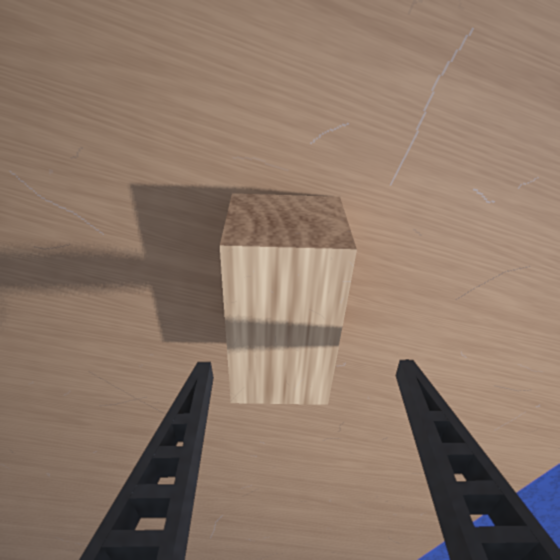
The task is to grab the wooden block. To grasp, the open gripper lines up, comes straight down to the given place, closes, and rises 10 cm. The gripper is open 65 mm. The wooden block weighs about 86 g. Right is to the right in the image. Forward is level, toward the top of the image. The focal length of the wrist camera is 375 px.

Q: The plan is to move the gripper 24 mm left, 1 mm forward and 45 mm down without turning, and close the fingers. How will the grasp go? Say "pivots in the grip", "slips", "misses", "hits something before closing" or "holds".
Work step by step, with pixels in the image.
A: Open fingertips: (172, 288) and (318, 286)
Their height above the table: 10 mm
Way in: a finger hits the wooden block at (325, 343).
Answer: hits something before closing
